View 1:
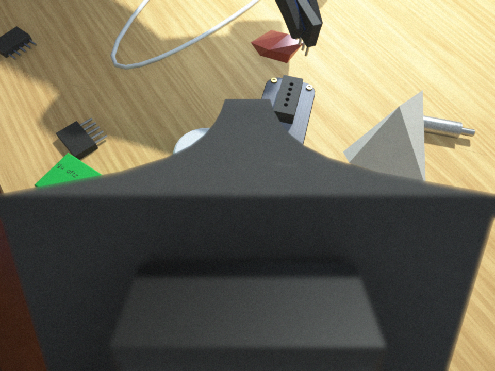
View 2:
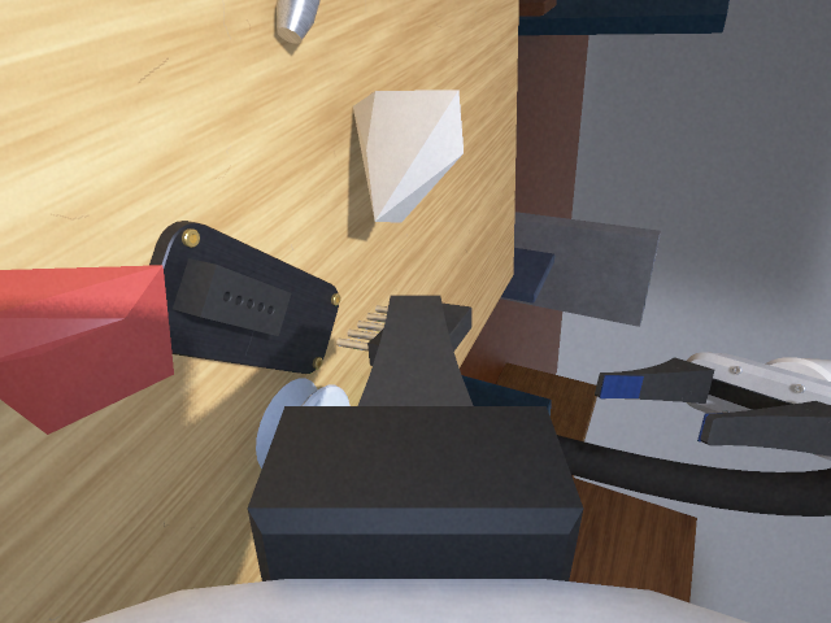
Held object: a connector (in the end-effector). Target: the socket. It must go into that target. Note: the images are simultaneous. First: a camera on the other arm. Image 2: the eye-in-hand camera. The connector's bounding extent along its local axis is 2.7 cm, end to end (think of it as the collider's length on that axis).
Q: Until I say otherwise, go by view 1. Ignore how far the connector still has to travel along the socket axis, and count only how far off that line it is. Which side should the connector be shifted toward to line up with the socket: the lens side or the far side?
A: the lens side

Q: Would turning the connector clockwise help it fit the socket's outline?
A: Yes.

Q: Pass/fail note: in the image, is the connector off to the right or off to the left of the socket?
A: Off to the right

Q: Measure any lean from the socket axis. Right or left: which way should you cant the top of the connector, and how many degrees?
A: Left, 4 degrees

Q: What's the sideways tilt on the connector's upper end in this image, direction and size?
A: Right, 4°

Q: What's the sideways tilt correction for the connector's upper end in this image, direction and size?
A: Left, 4°
